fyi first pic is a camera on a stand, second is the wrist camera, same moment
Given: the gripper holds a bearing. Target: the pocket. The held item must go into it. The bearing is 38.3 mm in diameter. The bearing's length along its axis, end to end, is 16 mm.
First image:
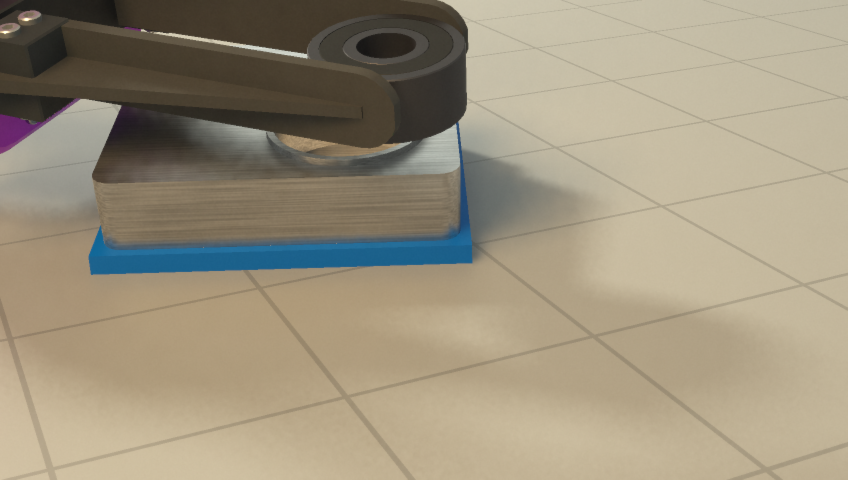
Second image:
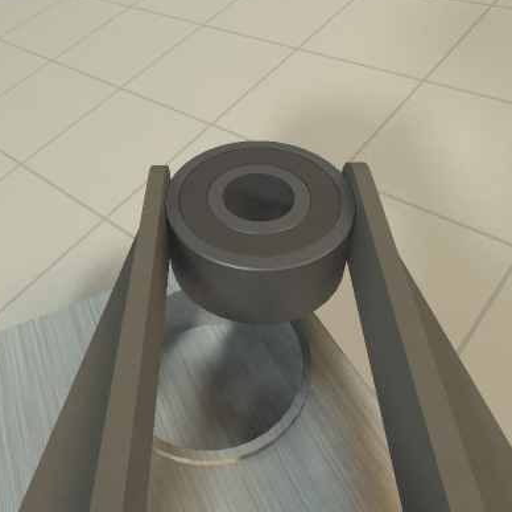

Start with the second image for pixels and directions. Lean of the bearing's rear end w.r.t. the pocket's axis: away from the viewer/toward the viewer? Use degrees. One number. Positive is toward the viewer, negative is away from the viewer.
0

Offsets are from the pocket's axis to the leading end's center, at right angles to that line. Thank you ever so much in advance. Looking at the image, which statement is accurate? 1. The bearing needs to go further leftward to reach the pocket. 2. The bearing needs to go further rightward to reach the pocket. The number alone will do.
1

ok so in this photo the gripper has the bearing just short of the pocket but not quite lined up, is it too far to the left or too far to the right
too far to the right

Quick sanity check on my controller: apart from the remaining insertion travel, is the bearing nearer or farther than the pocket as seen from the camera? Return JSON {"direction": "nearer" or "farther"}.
{"direction": "farther"}

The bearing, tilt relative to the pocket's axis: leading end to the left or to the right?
Left

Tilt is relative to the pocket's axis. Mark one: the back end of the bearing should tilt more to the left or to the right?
left
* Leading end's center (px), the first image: (389, 106)
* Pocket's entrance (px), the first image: (346, 121)
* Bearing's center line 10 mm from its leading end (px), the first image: (387, 69)
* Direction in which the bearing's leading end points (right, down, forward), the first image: [0.04, 0.83, 0.56]
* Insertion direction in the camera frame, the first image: [0.02, 0.85, 0.53]
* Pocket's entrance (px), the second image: (209, 357)
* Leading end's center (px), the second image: (256, 251)
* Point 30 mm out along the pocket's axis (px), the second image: (197, 264)
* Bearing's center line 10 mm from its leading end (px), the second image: (257, 219)
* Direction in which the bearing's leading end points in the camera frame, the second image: [0.05, 0.74, 0.67]
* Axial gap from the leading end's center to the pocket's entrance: 13 mm
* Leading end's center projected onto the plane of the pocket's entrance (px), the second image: (257, 287)
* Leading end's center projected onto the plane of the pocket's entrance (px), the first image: (391, 151)
